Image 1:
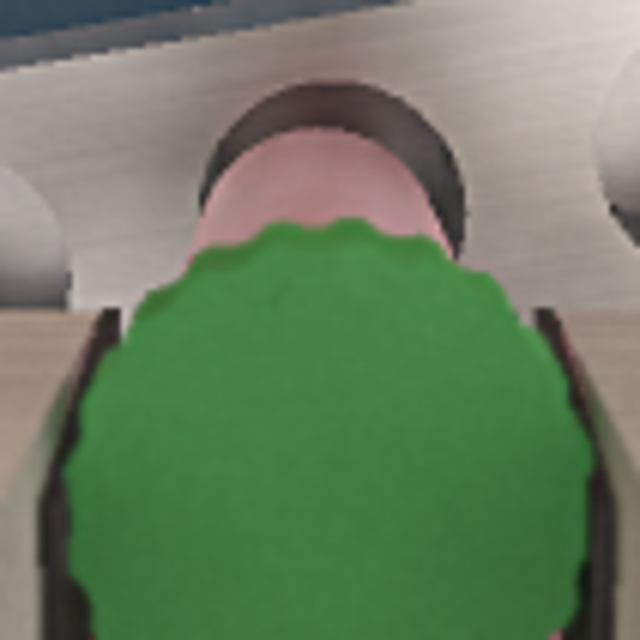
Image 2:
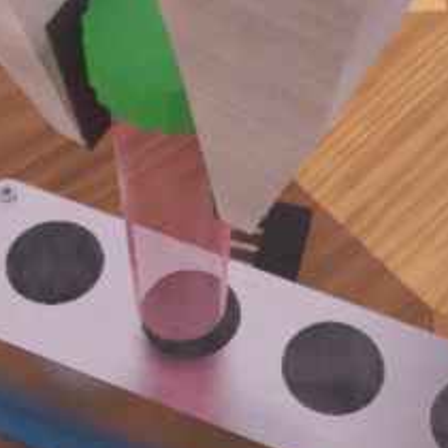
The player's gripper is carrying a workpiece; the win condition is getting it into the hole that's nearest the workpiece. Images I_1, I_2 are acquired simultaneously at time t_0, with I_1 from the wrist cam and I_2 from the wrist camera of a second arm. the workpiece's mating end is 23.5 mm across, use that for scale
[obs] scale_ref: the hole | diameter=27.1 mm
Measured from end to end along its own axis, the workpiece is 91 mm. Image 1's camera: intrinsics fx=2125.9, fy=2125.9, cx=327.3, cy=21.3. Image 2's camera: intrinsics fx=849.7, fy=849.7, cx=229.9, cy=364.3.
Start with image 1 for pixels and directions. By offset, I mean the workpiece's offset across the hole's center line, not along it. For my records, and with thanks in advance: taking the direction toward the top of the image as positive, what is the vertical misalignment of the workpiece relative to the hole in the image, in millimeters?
-2.1 mm
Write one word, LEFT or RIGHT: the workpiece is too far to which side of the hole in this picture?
LEFT
